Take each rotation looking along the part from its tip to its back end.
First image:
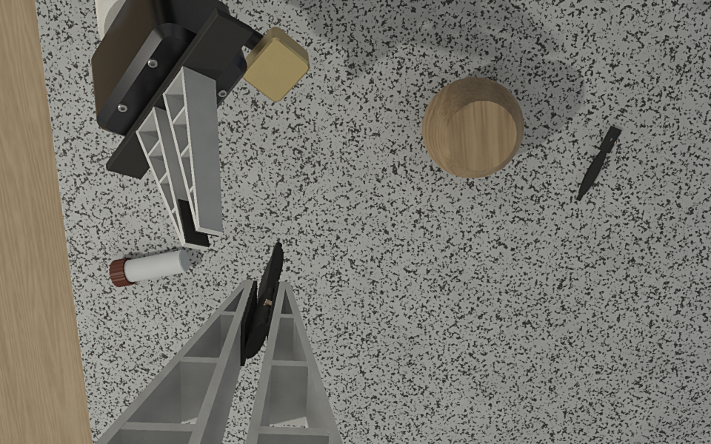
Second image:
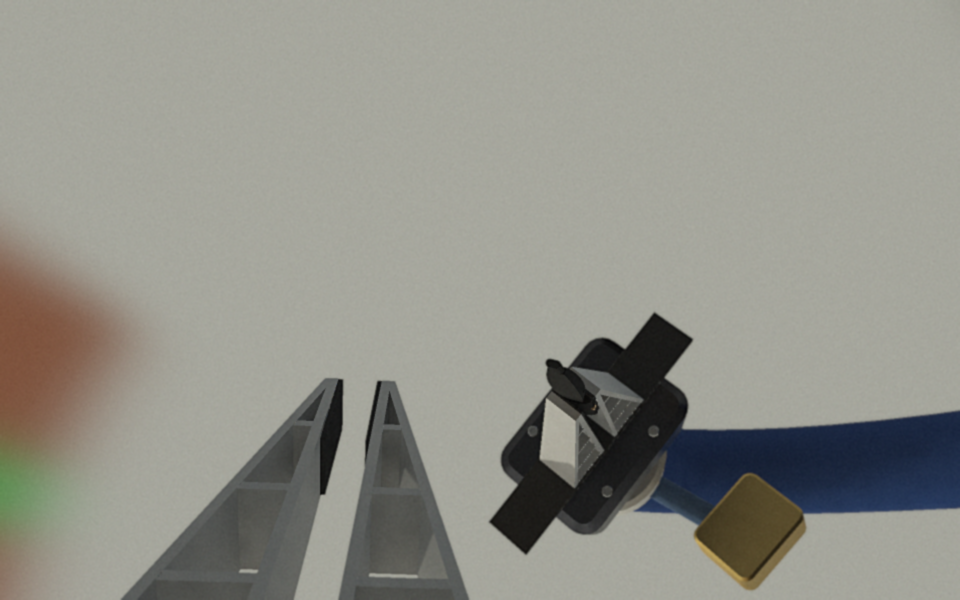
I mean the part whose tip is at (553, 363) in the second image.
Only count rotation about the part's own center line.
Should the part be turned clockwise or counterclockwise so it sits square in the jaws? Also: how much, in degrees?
23° clockwise
